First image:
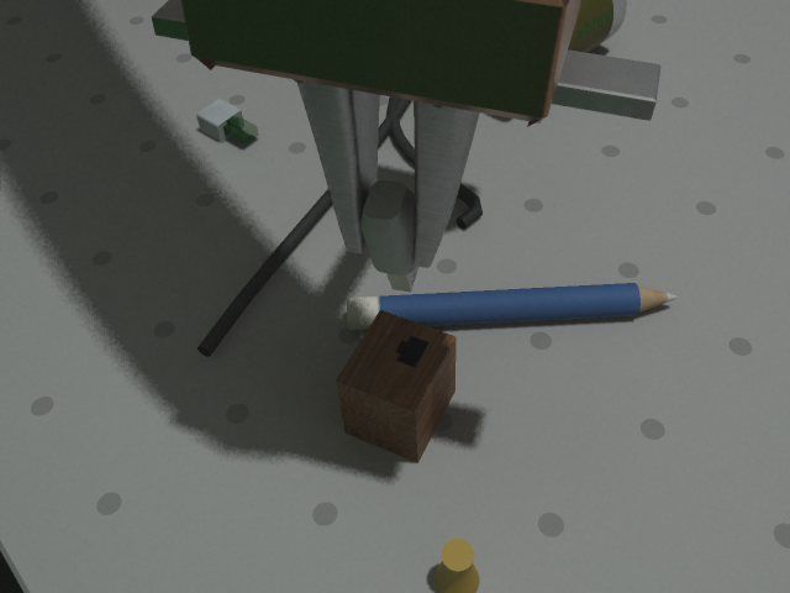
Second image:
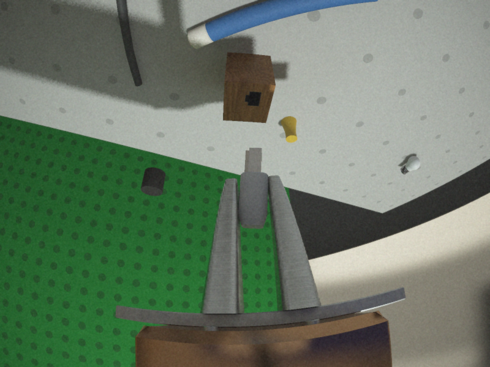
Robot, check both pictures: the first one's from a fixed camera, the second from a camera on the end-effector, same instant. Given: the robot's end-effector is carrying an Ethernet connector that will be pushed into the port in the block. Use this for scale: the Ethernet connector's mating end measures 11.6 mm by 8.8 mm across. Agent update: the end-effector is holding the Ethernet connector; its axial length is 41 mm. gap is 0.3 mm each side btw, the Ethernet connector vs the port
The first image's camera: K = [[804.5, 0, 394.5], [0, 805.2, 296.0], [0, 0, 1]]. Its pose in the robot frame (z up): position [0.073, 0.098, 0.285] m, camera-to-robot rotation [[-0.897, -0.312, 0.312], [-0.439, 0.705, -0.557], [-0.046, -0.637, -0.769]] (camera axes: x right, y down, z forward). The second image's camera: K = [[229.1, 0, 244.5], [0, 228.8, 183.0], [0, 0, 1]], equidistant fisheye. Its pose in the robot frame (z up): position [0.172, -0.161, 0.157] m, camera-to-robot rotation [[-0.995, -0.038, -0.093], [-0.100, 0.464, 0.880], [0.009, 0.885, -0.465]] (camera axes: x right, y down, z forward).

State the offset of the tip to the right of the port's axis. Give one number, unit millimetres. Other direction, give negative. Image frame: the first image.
-0.9
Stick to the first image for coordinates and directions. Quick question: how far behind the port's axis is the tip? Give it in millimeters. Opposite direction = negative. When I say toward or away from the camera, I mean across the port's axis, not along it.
-0.7
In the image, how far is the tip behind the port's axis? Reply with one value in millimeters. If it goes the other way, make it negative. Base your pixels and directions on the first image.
-0.7
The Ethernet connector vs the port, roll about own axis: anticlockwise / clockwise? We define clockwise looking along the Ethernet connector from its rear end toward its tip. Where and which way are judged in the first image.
Anticlockwise
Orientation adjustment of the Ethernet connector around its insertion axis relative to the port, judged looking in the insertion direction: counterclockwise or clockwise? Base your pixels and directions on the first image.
clockwise
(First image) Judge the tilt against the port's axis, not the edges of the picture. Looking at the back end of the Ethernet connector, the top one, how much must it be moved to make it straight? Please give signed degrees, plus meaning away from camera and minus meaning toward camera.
+7.4°
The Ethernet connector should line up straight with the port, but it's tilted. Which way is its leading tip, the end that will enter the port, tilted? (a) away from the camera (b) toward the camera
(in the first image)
a
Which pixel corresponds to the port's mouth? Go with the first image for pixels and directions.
(412, 351)
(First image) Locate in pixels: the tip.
(406, 276)
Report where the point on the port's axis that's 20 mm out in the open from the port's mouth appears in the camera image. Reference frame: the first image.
(411, 318)
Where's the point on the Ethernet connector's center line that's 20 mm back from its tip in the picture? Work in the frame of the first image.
(396, 242)
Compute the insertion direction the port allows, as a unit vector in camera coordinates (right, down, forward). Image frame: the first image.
[0.05, 0.64, 0.77]
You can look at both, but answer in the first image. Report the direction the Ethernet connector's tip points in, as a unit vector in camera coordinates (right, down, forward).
[0.16, 0.52, 0.84]
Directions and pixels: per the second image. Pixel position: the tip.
(255, 152)
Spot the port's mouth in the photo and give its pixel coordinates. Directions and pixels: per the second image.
(254, 99)
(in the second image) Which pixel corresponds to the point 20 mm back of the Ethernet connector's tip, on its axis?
(254, 186)
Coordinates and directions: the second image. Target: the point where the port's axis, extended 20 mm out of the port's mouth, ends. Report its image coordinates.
(255, 120)
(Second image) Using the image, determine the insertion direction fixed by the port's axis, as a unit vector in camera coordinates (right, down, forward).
[-0.01, -0.89, 0.47]
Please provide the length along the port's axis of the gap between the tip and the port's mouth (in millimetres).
43.8
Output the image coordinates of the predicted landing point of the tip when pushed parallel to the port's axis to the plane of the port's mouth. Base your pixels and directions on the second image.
(253, 100)
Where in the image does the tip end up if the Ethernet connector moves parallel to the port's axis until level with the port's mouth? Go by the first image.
(410, 353)
